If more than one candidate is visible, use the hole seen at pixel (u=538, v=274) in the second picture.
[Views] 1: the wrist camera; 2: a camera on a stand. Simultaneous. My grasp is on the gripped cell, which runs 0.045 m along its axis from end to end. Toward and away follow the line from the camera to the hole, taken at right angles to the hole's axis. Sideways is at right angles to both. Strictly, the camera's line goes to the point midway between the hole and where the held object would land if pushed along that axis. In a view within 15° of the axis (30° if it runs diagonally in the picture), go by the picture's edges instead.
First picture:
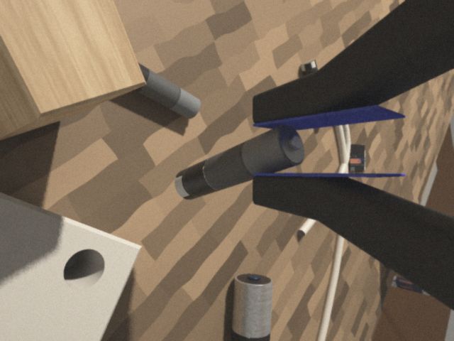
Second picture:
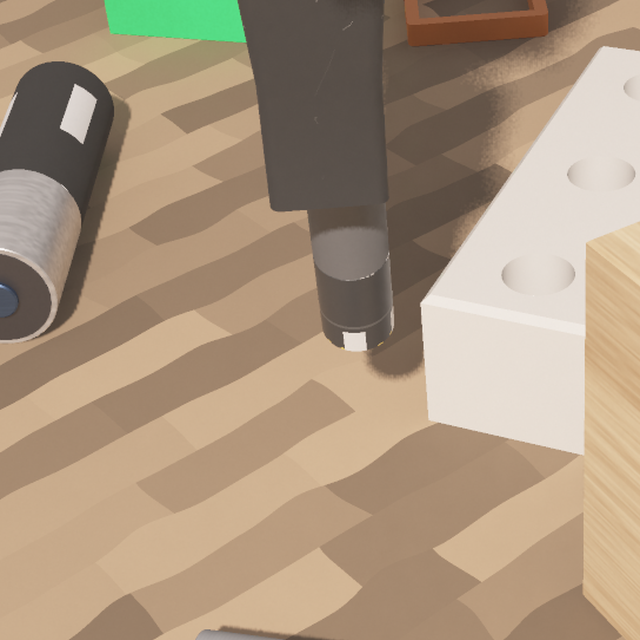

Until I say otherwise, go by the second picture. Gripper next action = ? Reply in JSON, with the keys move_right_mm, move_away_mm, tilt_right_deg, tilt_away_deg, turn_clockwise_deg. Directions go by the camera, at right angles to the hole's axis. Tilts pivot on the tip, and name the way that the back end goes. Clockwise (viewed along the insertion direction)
{"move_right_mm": 27.8, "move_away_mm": 26.5, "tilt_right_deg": -1, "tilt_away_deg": 15, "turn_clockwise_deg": 0}
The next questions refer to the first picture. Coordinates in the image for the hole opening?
(85, 269)
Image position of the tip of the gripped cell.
(187, 184)
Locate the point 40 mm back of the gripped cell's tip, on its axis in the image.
(279, 148)
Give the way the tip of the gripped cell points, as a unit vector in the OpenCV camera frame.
[-0.67, 0.26, 0.70]
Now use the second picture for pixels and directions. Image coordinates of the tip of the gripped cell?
(358, 324)
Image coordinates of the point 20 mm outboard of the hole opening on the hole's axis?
(536, 166)
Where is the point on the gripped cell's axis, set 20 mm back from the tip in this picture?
(348, 230)
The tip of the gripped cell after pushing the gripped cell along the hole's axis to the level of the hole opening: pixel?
(364, 385)
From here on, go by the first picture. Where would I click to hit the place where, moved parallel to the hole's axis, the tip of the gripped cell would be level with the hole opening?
(168, 183)
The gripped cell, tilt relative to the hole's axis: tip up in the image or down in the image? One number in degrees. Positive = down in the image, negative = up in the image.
14
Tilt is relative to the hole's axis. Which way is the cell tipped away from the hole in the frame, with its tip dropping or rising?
dropping
